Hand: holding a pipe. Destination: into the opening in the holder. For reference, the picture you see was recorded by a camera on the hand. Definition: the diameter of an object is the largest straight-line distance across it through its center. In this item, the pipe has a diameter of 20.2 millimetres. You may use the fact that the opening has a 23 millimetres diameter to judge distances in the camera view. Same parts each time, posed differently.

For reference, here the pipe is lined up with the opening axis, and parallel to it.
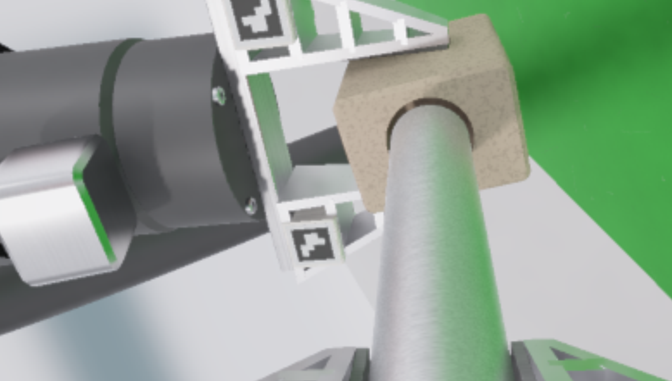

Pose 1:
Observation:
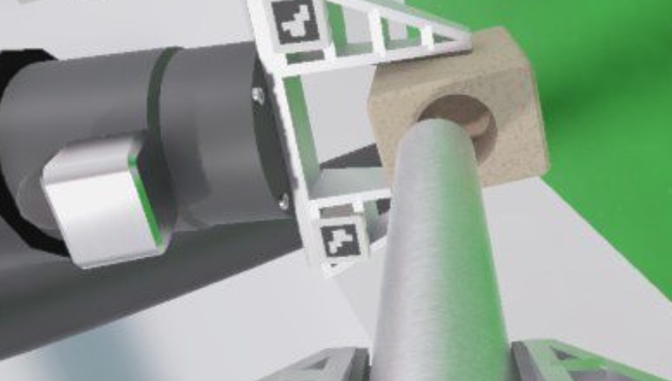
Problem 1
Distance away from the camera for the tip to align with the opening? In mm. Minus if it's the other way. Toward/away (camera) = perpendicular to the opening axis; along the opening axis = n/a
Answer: -0.5
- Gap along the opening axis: 13.7 mm

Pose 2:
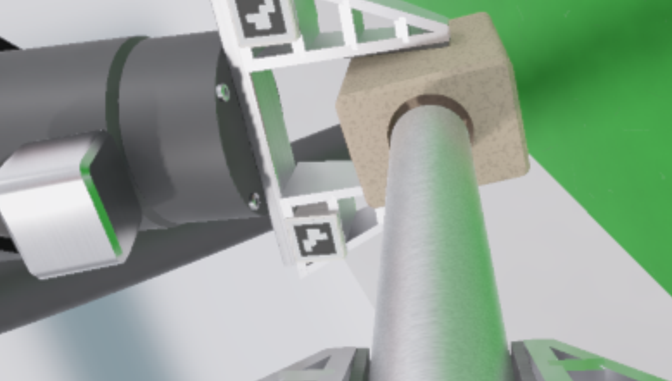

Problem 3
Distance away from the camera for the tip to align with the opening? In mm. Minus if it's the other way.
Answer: 0.1
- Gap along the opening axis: 4.9 mm

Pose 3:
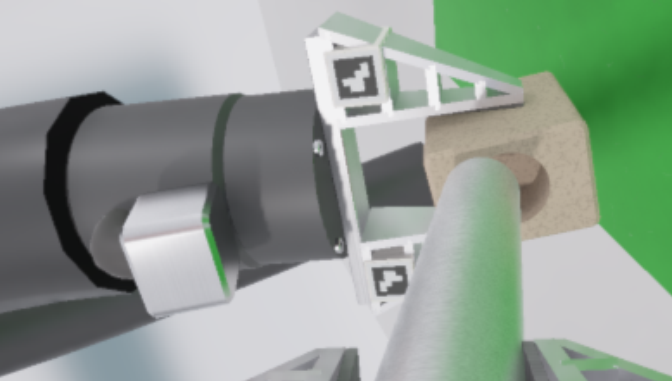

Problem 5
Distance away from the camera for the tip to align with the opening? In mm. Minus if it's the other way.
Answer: 7.1
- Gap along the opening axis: 14.2 mm

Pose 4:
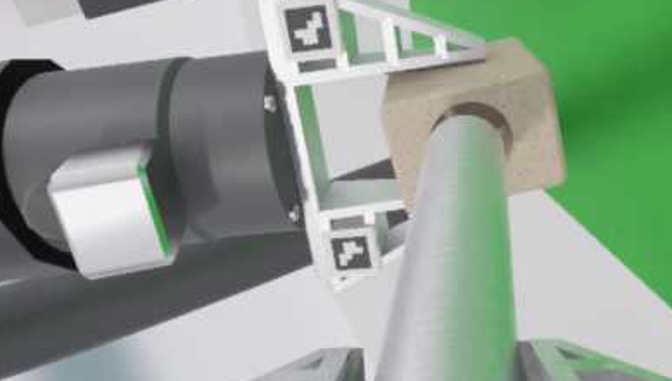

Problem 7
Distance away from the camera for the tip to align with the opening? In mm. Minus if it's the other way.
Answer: 1.0
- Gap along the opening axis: 9.9 mm

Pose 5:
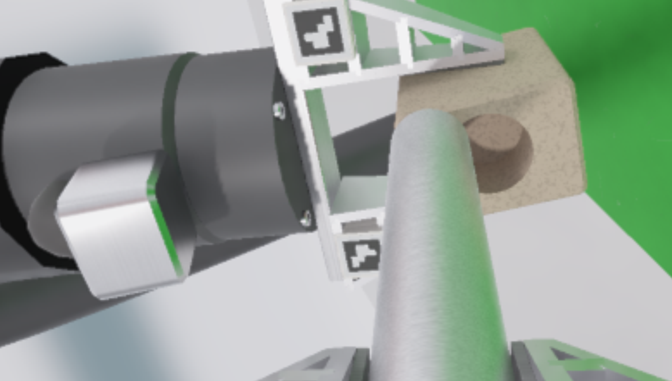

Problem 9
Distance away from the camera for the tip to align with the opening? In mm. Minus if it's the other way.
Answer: 6.0
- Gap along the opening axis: 2.2 mm

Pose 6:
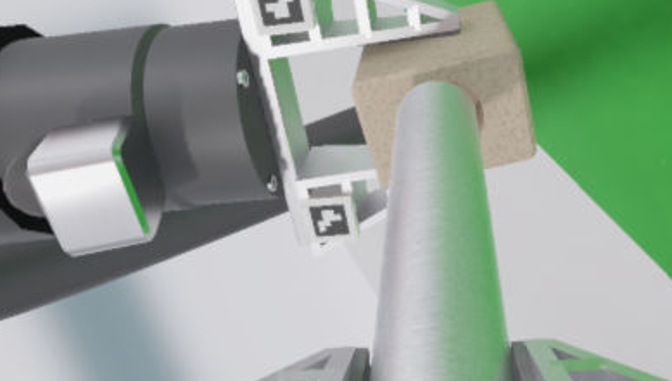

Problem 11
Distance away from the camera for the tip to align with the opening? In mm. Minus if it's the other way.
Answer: 6.3
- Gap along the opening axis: 14.9 mm

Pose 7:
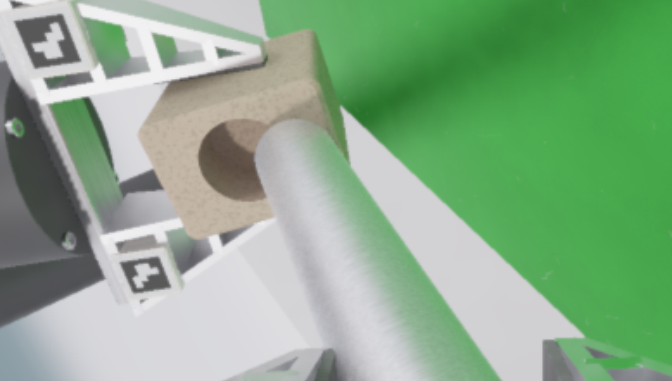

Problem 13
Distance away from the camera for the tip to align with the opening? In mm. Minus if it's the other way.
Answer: 4.5
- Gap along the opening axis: 3.4 mm
